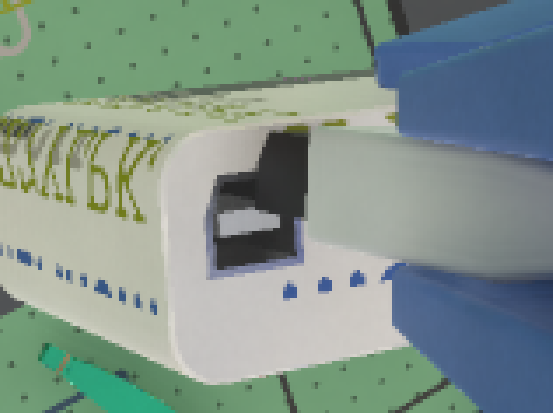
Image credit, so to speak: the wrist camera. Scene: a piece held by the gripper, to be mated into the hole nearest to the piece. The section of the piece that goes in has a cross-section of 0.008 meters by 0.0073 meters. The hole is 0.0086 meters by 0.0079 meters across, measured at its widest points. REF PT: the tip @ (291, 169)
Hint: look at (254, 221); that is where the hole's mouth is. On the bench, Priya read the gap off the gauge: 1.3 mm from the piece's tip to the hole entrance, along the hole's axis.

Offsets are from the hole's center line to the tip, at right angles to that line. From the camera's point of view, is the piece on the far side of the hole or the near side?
The far side
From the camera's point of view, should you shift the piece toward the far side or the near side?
The near side
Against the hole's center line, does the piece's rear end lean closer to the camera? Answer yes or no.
No
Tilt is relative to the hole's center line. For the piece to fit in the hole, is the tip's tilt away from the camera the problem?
No
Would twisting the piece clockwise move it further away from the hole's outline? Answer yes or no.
Yes
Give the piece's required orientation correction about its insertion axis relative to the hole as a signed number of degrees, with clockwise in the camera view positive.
-6°
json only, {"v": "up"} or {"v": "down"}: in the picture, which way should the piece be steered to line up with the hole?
{"v": "down"}
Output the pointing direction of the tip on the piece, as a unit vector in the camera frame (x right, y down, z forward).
[-0.54, -0.02, 0.84]
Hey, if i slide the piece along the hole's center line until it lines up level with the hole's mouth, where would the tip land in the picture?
(284, 168)
